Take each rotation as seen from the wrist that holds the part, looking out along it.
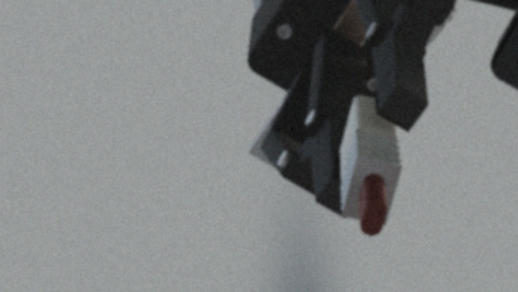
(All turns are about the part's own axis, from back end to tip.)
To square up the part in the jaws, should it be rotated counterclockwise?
yes
